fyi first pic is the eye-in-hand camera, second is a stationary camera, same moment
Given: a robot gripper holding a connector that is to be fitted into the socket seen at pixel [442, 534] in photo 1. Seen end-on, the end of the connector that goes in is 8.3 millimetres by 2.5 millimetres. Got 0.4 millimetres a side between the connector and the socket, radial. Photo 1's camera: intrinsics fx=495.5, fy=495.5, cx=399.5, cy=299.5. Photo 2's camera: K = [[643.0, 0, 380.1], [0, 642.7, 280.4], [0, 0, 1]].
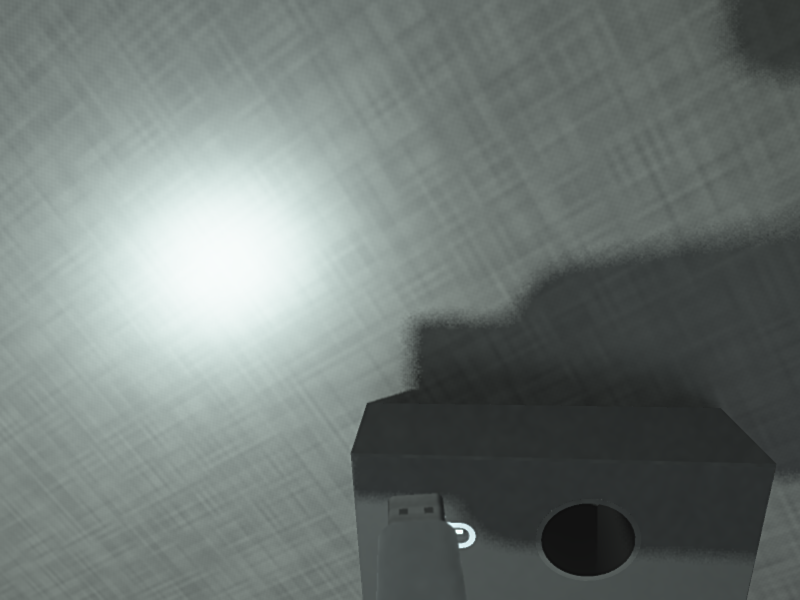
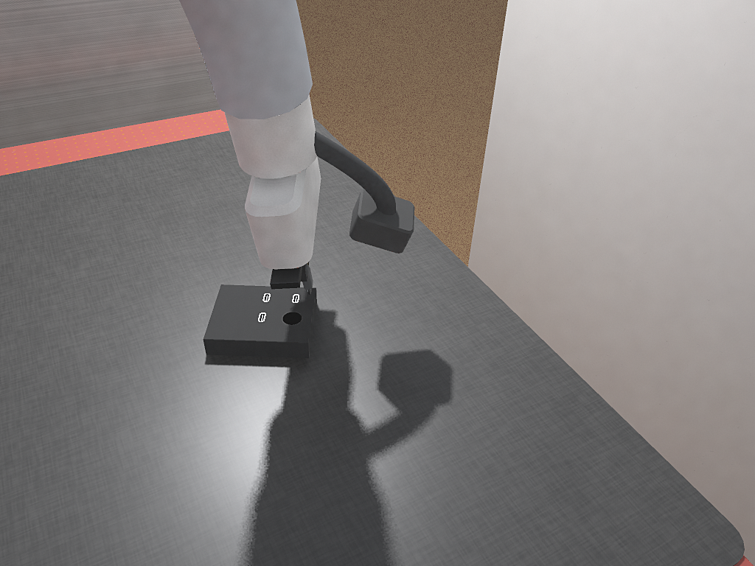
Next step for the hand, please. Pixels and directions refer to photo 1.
Swing the connector's back end 6.9° left and 5.6° closer to the camera, pivoting on its tip. Shift the connector 4.6 mm right and 10.9 mm farther from the camera. Then slide it straight in.
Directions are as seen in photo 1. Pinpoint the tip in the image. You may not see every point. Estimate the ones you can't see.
(415, 499)
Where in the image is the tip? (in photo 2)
(309, 291)
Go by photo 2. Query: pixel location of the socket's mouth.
(295, 298)
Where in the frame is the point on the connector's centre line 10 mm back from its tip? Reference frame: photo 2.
(308, 282)
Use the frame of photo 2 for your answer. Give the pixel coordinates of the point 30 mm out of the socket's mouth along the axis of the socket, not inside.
(293, 269)
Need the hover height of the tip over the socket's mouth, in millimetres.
5.2
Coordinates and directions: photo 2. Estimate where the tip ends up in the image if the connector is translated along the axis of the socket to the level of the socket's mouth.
(310, 296)
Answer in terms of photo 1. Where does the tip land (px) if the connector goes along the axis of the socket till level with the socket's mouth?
(417, 477)
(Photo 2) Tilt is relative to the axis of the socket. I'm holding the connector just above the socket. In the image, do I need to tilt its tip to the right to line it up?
No
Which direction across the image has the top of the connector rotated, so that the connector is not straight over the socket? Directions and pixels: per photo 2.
Left
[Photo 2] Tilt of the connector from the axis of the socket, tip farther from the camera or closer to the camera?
Farther
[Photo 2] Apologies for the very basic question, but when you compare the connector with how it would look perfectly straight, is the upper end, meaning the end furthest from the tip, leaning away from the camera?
No
